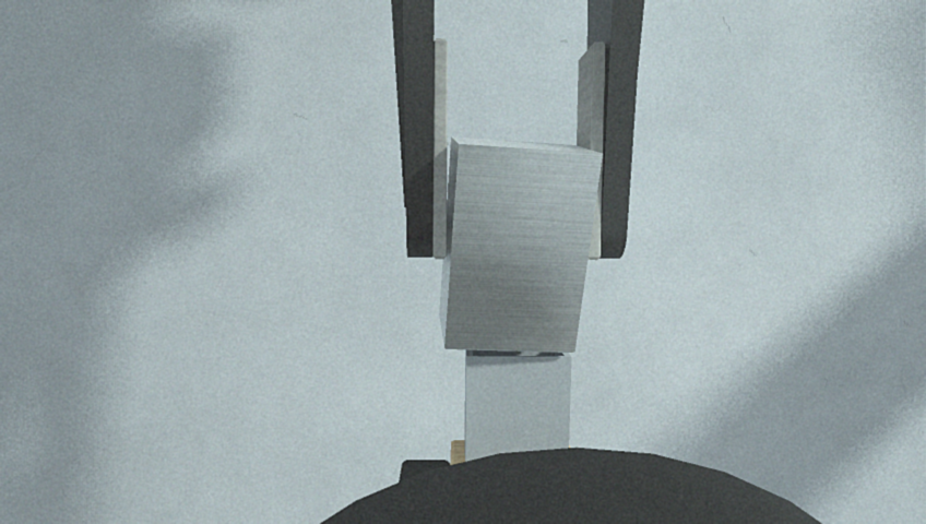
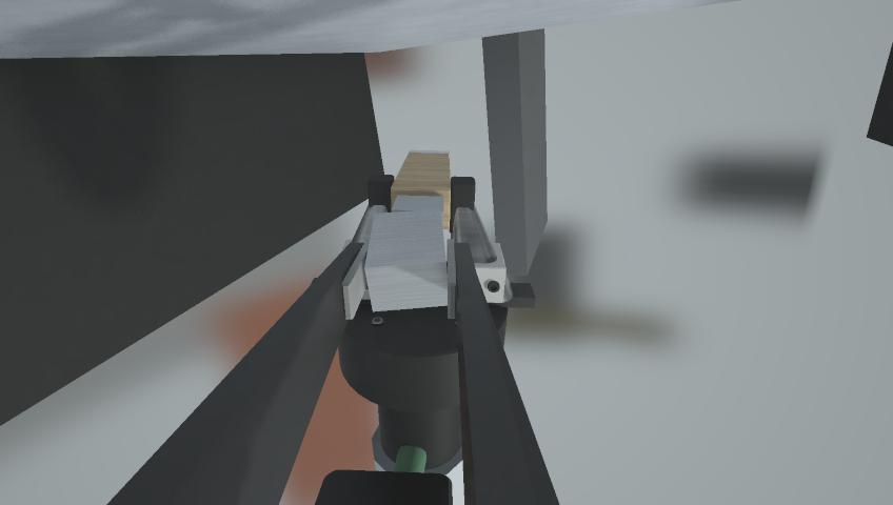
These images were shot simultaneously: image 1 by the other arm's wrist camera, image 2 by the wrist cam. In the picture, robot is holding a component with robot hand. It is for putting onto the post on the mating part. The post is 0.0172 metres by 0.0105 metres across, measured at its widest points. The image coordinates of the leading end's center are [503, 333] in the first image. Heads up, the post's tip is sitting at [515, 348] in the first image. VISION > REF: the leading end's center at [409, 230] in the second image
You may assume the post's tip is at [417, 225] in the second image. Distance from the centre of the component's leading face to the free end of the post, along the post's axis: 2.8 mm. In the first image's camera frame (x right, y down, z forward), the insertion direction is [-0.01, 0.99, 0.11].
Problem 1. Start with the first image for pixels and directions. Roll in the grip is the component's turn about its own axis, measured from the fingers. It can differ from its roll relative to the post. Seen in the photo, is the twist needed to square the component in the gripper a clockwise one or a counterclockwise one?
It's a clockwise twist.

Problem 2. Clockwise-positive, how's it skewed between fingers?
-3°

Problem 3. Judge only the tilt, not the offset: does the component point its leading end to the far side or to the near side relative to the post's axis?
far side

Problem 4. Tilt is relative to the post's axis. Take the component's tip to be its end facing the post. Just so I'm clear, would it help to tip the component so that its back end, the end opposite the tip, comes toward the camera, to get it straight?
No

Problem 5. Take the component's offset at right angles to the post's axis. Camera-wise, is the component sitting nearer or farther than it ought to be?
nearer

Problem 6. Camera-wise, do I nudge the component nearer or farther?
farther

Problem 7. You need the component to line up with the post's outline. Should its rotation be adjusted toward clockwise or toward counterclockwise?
It should be adjusted toward clockwise.

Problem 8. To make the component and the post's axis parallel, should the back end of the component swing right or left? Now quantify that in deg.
5 degrees left
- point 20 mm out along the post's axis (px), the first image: [518, 232]
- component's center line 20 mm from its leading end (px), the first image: [514, 219]
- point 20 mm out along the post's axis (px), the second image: [413, 247]
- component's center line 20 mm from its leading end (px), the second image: [409, 263]
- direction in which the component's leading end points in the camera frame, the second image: [-0.06, -0.53, 0.85]
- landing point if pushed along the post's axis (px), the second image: [410, 227]
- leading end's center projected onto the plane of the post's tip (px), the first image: [502, 349]

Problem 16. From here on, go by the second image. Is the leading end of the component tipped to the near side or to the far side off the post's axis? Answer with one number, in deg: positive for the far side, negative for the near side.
-9

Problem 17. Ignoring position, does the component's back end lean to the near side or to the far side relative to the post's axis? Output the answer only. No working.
far side

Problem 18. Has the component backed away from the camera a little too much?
Yes

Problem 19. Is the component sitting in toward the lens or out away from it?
out

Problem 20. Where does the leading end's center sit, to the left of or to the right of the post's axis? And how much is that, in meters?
0.002 m left

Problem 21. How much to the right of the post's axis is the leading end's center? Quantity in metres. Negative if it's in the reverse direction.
-0.002
